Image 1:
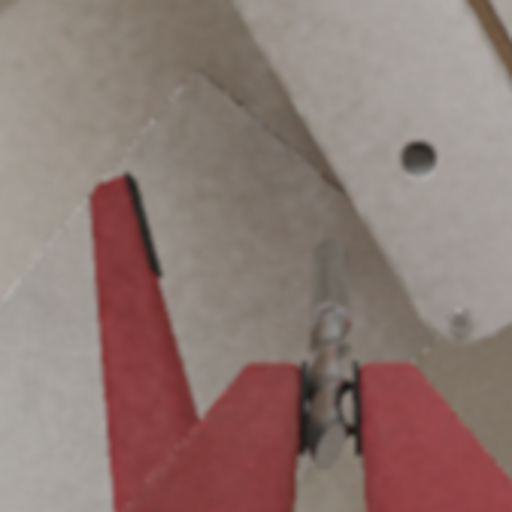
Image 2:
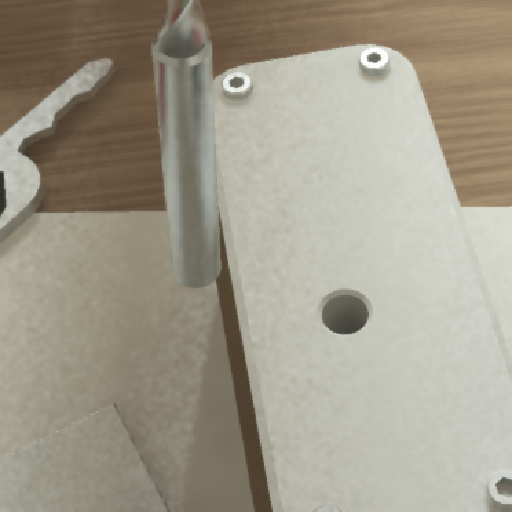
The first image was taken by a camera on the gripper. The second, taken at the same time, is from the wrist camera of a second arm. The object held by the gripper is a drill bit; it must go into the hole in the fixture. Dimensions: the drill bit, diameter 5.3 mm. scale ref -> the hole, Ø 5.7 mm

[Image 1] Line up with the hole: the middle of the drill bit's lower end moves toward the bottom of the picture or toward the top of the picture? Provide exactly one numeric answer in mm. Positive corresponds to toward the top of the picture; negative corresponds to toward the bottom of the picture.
+10.6
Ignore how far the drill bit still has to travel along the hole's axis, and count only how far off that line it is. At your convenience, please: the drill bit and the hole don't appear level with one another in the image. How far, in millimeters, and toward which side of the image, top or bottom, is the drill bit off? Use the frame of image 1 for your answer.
Toward the bottom, 10.6 mm
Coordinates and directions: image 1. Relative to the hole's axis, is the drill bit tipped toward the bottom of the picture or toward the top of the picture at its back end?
Up
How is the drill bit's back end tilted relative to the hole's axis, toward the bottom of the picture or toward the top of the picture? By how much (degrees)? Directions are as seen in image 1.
2.6° up
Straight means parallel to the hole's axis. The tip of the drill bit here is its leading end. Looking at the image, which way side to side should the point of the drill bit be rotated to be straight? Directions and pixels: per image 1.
Right
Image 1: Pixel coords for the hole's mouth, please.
(419, 160)
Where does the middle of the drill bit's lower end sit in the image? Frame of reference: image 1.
(330, 255)
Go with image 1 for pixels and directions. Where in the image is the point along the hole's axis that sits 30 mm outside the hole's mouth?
(414, 209)
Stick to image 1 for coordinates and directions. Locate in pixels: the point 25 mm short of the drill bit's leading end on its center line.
(330, 302)
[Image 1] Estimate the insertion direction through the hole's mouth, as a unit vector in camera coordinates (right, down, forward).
[0.08, -0.34, 0.94]
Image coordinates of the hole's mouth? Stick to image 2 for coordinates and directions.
(344, 312)
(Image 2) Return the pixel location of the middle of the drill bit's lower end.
(196, 270)
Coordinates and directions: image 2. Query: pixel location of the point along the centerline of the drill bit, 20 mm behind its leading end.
(188, 148)
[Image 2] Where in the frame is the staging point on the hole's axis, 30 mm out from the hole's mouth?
(333, 151)
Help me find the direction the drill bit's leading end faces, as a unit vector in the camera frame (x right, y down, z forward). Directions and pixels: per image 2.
[-0.02, 0.67, 0.75]
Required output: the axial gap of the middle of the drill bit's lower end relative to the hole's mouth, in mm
17.7
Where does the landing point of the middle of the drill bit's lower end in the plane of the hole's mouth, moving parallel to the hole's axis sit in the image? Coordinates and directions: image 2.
(215, 357)
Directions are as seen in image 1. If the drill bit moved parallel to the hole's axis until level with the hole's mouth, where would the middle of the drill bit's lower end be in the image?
(338, 223)
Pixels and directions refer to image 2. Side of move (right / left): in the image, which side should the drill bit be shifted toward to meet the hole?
Right
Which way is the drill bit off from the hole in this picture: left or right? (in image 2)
left
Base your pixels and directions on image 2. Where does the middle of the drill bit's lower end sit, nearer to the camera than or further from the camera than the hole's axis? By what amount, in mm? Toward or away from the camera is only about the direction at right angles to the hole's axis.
3.5 mm nearer
